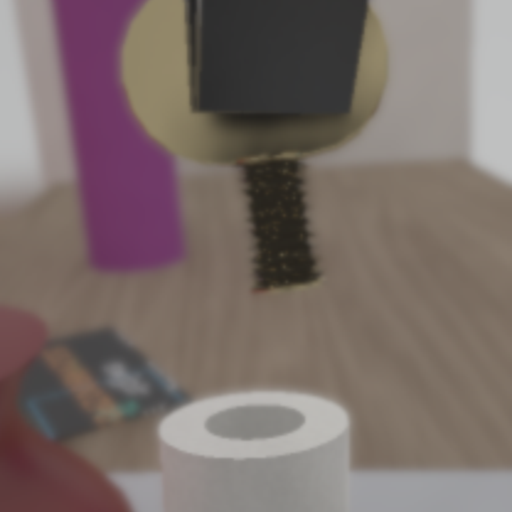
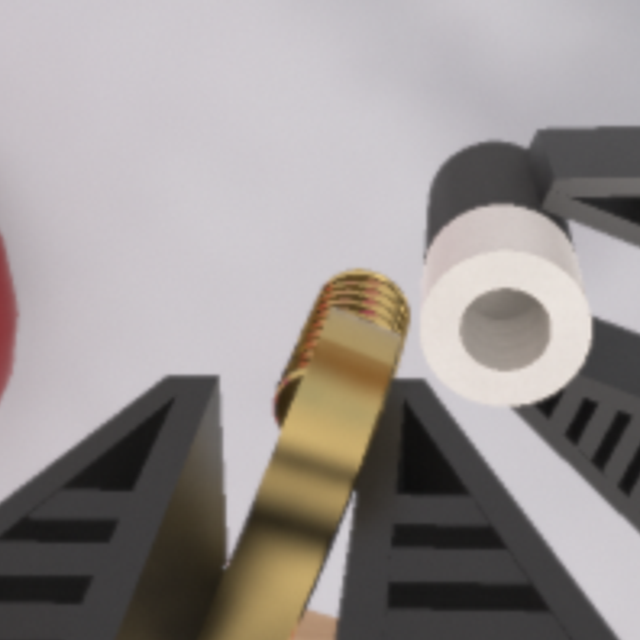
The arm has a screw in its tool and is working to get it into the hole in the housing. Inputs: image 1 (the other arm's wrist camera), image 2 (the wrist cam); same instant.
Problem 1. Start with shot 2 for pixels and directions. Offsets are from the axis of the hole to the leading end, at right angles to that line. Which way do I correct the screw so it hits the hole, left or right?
right

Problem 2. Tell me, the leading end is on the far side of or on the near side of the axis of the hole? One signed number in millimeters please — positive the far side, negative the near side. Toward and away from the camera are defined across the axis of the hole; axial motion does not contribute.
-8

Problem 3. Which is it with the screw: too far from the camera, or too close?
Too close to the camera, 8 mm.

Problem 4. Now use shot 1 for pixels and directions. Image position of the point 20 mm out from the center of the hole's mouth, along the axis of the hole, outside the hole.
x=249, y=229

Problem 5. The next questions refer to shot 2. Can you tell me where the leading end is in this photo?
x=364, y=309

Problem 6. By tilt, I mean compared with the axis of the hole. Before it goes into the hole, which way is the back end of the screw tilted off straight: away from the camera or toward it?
The back end is tilted 4.7° away from the camera.

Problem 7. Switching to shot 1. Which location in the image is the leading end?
x=288, y=288

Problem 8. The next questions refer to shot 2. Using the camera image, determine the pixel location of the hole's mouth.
x=505, y=330

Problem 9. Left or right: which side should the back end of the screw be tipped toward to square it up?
Right

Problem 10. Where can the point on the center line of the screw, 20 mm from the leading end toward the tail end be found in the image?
x=314, y=447

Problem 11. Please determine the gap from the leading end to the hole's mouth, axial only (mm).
11

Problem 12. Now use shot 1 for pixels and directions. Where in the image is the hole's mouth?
x=255, y=421

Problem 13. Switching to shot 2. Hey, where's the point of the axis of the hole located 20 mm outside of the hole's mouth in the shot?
x=515, y=442

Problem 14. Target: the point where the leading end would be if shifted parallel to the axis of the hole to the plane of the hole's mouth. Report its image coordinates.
x=372, y=259

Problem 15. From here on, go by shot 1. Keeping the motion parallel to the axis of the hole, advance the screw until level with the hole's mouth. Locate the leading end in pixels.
x=290, y=372
